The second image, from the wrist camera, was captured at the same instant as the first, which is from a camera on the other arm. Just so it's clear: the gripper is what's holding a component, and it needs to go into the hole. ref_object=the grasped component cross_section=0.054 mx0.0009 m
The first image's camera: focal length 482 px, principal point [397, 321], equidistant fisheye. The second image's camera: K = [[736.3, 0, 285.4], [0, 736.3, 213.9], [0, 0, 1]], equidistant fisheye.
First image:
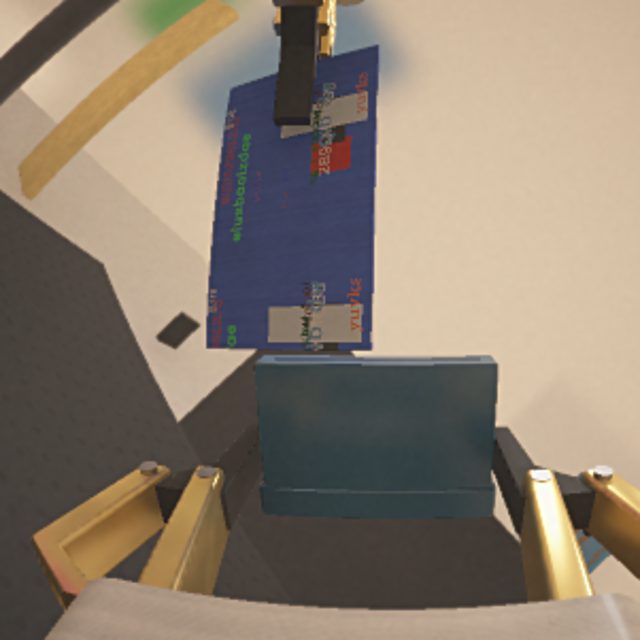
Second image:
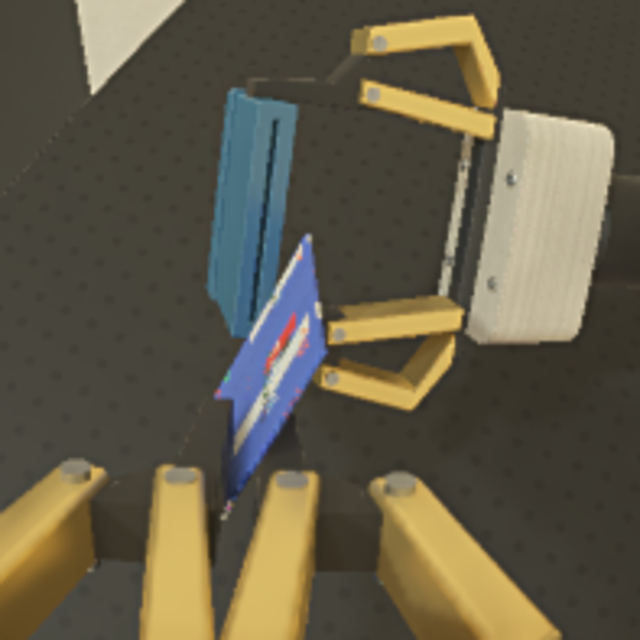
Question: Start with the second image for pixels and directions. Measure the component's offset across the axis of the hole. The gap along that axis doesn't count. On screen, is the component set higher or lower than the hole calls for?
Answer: lower
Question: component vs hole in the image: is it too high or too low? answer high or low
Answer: low
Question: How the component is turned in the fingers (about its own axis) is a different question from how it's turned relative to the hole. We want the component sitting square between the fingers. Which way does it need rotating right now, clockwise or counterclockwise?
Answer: It needs rotating counterclockwise, by 27°.
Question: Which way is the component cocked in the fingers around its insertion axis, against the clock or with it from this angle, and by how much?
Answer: With the clock, 27°
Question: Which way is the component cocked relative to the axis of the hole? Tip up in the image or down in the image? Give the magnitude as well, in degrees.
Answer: 2° down
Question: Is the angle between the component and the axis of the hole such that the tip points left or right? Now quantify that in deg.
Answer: 13° right
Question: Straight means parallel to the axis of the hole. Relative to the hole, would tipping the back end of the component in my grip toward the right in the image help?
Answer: Yes
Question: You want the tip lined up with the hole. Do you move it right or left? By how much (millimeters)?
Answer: 2.1 mm right
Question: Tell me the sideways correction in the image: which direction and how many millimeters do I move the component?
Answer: Right, 2.1 mm
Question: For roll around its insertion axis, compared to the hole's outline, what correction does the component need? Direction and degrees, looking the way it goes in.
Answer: Counterclockwise 22°
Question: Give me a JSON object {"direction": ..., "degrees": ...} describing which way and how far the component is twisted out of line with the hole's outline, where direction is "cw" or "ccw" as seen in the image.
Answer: {"direction": "cw", "degrees": 22}
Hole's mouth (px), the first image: [375, 359]
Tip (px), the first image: [279, 349]
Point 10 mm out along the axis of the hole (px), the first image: [375, 322]
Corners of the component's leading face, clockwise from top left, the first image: [208, 348], [366, 350], [367, 350], [211, 348]
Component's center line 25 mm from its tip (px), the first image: [282, 256]
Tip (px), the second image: [259, 320]
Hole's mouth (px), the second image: [264, 224]
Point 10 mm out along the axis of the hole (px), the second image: [272, 233]
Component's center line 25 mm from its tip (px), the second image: [254, 354]
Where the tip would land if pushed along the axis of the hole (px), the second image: [257, 317]
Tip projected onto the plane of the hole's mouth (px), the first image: [279, 360]
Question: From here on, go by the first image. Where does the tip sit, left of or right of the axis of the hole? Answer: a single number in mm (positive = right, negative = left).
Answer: -25.4
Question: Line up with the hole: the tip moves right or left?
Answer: Right
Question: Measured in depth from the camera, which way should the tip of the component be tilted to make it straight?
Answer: Away from the camera
